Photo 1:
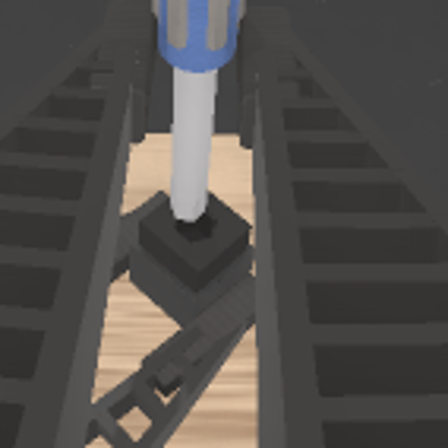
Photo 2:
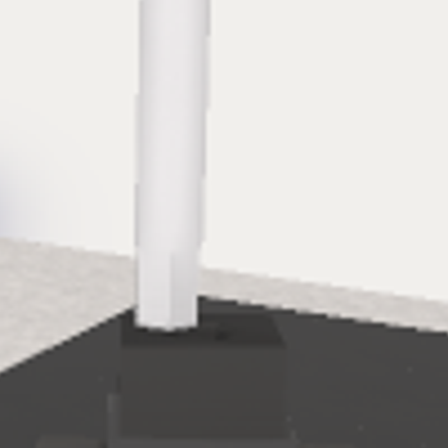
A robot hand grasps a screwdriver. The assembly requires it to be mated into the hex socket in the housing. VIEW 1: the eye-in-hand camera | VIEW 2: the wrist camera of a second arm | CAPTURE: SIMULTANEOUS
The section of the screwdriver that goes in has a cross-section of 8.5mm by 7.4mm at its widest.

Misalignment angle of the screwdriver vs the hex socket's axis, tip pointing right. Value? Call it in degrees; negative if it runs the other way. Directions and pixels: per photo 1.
1

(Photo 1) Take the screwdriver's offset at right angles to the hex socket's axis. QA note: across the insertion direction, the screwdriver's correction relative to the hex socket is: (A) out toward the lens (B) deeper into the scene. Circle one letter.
A

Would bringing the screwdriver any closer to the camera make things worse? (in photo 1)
No

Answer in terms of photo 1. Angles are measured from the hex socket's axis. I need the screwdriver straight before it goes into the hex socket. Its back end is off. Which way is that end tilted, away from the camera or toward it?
Toward the camera.

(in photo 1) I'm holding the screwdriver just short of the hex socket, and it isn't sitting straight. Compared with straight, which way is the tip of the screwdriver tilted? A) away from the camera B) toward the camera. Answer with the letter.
A
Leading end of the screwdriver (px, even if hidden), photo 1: (187, 208)
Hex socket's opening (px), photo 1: (196, 223)
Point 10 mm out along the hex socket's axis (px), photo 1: (198, 201)
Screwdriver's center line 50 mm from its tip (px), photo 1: (194, 84)
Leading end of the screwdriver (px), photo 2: (165, 323)
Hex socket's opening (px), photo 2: (199, 330)
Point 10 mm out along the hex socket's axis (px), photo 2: (201, 251)
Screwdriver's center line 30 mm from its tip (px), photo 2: (172, 84)
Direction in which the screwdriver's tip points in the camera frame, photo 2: [-0.02, 0.98, 0.17]
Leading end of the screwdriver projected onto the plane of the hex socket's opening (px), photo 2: (165, 327)
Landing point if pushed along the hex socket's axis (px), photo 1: (187, 209)
